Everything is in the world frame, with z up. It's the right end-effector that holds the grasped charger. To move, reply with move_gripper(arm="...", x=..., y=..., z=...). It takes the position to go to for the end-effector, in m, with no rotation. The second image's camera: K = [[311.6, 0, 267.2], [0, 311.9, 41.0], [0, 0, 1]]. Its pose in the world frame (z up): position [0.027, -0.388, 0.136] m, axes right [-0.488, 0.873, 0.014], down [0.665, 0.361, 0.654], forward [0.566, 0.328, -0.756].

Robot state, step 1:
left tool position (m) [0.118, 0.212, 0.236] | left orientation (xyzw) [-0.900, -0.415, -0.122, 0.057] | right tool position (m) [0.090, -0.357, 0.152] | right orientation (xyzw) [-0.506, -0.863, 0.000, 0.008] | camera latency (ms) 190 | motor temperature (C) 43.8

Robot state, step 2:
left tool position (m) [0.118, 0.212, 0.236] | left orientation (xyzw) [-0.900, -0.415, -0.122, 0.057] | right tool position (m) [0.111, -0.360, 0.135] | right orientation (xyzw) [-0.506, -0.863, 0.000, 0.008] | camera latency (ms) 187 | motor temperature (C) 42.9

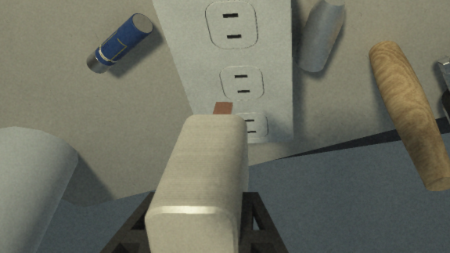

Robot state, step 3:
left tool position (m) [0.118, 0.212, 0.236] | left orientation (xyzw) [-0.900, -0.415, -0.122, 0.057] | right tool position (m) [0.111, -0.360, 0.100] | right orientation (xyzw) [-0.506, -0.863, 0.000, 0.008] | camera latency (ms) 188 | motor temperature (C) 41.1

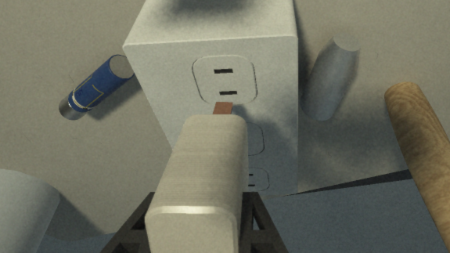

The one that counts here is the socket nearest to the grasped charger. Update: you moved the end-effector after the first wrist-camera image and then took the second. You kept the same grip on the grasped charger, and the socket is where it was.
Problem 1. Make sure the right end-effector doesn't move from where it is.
move_gripper(arm="right", x=0.111, y=-0.360, z=0.100)
